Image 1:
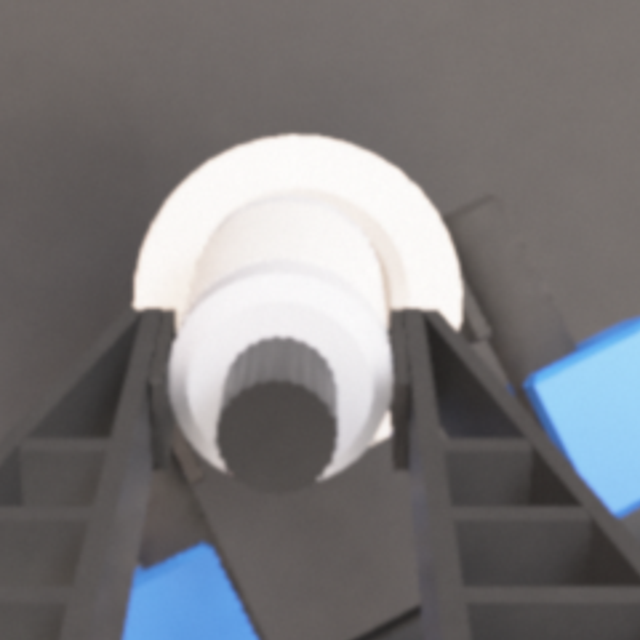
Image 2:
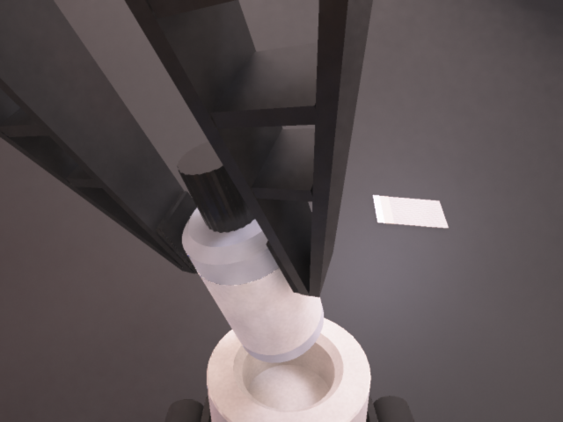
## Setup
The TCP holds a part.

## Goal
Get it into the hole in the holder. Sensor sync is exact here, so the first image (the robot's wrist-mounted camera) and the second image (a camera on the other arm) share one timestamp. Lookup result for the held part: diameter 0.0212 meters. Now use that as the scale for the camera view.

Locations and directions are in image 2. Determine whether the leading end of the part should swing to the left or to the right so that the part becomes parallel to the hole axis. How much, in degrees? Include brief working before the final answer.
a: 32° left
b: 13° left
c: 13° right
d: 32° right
Leading end at [282, 324]
30 mm back along its center line: [244, 238]
If it were straight, that would be at [280, 211]
The difference has a component of 34.1 px to the left
At about 4.95 px/mm, that's 34.1 / 4.95 = 6.9 mm
Its tail end leans asin(6.9 / 30) = 13° that way, so its leading end points to the right
Answer: b
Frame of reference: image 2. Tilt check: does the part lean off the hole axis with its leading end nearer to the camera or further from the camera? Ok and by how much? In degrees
17° further
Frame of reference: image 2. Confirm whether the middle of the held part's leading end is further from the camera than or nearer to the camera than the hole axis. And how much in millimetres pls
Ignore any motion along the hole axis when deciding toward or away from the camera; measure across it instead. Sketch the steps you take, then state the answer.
Leading end at [282, 324], hole at [288, 362]
Gap along the axis ≈ 9.9 mm
Pushed straight in, it lands at [282, 355]
Its miss has a component of 6.6 px further from the camera
Scale that way ≈ 3.06 px/mm
Offset = 6.6 / 3.06 = 2.2 mm
Answer: 2.2 mm further
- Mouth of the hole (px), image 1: [299, 297]
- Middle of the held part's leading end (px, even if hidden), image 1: [288, 279]
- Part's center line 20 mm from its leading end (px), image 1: [284, 333]
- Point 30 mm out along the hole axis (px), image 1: [321, 277]
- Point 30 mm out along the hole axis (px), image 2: [287, 257]
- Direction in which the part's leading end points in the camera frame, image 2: [0.24, 0.75, 0.61]
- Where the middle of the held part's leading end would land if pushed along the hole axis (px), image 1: [282, 286]
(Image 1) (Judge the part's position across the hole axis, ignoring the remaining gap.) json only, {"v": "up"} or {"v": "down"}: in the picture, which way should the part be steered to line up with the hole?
{"v": "down"}
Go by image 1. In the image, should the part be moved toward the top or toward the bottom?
Bottom
